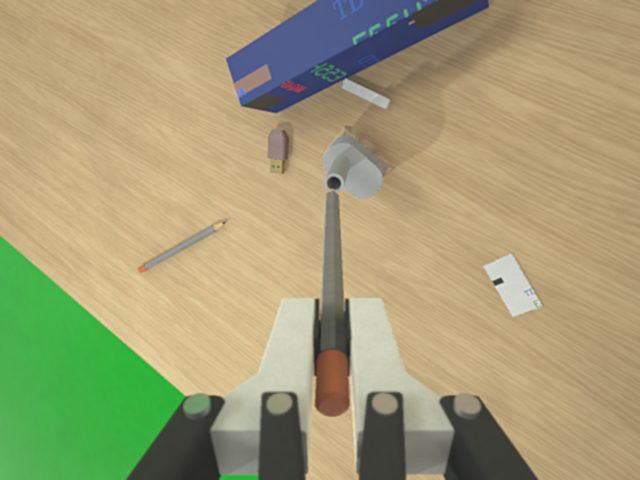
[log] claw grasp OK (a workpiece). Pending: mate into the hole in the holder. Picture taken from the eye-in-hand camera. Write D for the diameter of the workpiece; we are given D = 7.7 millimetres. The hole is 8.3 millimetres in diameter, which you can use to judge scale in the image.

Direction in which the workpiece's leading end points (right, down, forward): [0.00, -0.46, 0.89]
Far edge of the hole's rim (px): (331,189)
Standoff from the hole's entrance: 8.5 mm
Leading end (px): (332,188)
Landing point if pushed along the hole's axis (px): (334,183)
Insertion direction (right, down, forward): [0.13, -0.47, 0.87]
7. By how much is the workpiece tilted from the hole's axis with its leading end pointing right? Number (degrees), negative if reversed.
-7
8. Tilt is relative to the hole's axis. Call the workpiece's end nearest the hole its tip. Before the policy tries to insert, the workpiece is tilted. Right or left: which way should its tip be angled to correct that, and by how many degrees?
Right, 7 degrees
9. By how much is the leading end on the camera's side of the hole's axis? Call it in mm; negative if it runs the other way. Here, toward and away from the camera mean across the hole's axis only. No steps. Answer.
-0.2
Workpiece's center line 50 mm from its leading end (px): (332,226)
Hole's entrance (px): (334,183)
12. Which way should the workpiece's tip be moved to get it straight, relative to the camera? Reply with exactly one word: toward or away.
toward
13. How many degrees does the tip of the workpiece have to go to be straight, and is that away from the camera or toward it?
4°, toward the camera
